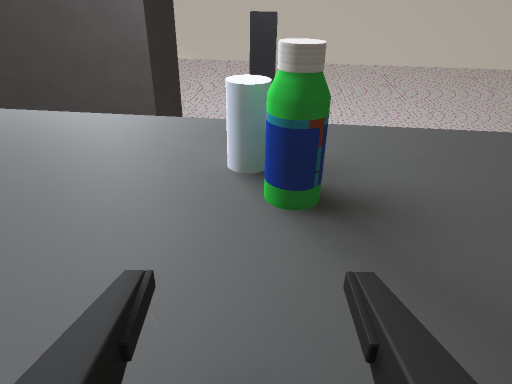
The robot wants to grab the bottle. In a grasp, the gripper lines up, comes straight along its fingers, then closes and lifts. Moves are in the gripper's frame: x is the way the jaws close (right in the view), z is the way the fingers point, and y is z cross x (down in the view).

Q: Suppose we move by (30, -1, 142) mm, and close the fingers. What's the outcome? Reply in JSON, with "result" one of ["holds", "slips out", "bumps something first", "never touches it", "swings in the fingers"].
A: {"result": "holds"}

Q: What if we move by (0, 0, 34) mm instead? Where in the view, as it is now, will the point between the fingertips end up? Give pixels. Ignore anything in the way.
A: (250, 221)

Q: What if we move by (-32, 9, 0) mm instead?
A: (154, 297)

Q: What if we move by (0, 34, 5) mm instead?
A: (248, 336)

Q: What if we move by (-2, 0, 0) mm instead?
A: (242, 278)

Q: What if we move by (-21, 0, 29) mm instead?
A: (196, 227)

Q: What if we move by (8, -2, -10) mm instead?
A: (277, 296)

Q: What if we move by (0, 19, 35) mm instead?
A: (250, 256)

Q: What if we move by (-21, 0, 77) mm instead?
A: (210, 174)
